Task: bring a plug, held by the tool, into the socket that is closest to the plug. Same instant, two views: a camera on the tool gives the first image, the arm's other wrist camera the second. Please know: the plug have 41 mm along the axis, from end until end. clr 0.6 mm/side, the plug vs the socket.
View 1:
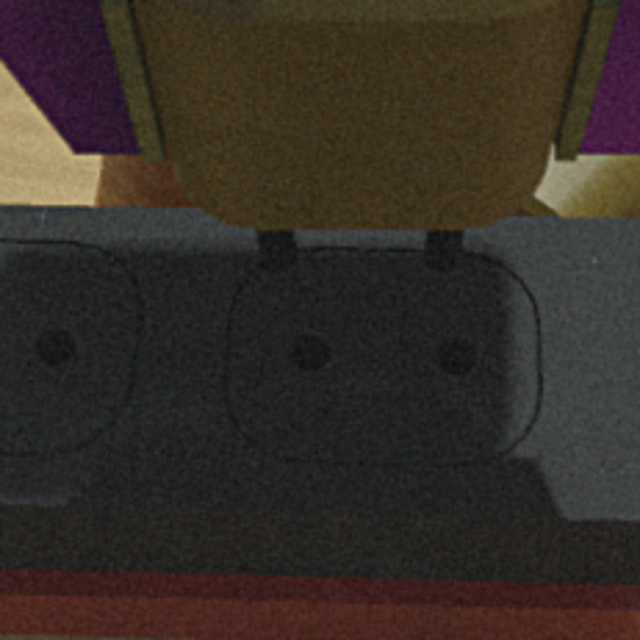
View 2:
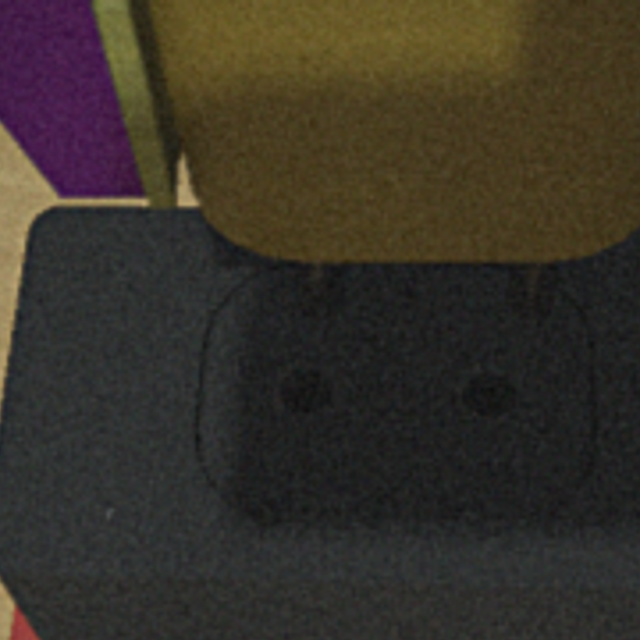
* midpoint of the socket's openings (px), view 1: [383, 352]
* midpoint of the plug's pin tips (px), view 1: [360, 259]
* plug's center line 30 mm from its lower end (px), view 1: [360, 12]
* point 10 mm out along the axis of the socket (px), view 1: [385, 301]
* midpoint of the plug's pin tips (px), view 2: [426, 304]
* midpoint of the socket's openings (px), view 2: [397, 390]
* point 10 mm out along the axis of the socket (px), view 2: [394, 320]
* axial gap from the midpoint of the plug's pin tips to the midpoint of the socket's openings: 14.6 mm
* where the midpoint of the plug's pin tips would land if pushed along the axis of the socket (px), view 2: [426, 408]
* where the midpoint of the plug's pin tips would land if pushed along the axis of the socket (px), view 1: [360, 338]

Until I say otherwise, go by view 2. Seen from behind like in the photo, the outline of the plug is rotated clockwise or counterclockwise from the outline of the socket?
counterclockwise

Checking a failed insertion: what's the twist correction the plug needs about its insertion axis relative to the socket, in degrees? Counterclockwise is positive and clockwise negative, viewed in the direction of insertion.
-2°

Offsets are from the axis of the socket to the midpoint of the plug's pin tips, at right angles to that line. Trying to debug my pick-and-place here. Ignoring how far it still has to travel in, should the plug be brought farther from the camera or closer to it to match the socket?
Farther

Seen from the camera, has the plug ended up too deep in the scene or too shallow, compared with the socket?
Too shallow

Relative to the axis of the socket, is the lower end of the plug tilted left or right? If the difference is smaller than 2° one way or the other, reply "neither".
neither

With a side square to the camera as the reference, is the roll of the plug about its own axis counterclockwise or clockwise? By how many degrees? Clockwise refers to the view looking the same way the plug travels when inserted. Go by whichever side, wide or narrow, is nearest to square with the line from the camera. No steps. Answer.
0°
